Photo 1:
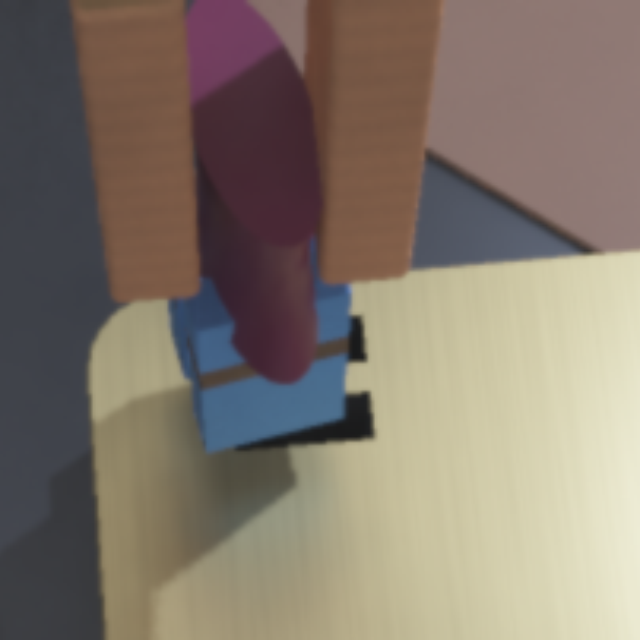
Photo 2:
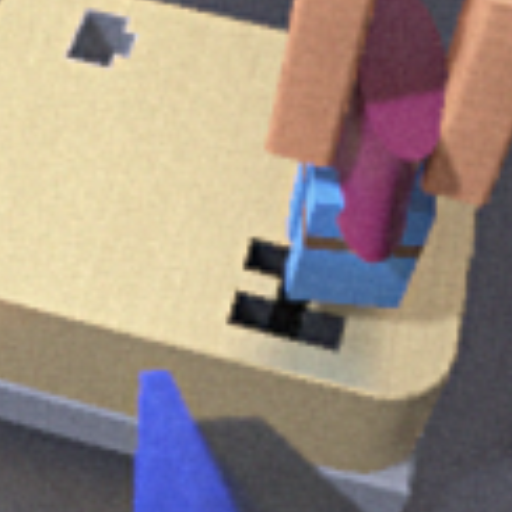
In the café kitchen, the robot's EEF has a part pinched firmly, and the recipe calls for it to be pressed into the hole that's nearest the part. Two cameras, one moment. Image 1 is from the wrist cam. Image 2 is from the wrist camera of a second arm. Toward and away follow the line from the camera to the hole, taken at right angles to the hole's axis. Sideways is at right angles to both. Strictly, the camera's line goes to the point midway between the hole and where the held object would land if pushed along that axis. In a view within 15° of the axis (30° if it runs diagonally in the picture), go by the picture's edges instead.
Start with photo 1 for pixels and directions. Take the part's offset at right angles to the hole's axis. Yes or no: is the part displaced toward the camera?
Yes

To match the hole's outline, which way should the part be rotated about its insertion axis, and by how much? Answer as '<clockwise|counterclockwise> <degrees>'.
clockwise 10.6

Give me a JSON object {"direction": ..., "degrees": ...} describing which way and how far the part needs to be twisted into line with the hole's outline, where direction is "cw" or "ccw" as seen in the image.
{"direction": "cw", "degrees": 10.6}

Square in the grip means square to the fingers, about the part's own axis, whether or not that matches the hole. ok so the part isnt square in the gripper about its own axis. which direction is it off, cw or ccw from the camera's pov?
ccw

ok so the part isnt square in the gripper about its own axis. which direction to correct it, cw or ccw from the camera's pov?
cw

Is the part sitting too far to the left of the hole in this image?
Yes

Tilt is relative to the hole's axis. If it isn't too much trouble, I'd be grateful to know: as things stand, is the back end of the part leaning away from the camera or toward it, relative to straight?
Away

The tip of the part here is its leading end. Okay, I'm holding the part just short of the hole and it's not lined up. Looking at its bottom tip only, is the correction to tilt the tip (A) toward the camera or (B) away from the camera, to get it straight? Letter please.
B

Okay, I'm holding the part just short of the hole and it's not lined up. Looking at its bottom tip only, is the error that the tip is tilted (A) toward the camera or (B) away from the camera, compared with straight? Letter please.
A
